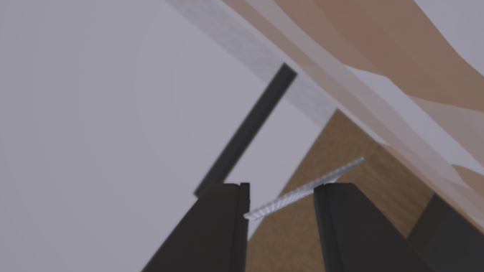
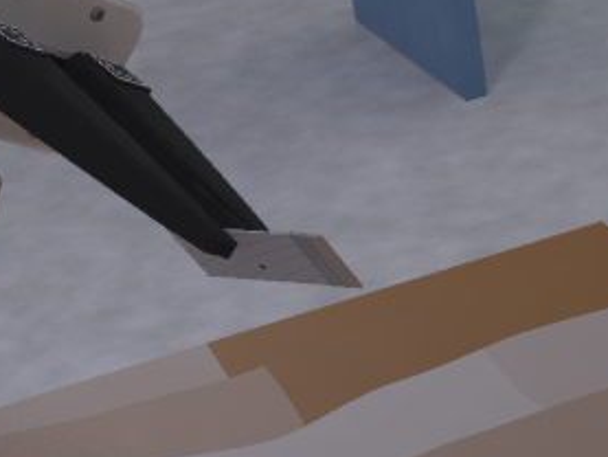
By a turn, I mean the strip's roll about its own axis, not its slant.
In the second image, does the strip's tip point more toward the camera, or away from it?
Toward
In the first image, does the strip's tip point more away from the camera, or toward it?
Away
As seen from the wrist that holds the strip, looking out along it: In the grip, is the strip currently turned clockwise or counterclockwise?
Counterclockwise
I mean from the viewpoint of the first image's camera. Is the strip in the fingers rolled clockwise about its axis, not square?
No
